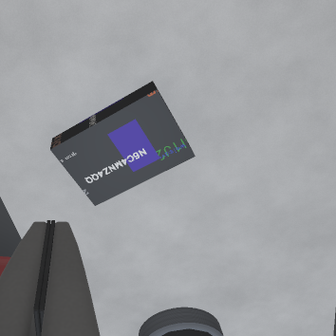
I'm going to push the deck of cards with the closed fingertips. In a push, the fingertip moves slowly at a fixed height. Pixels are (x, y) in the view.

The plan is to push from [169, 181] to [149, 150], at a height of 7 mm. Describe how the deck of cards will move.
It slides, and turns counterclockwise by about 20° (seen from above).
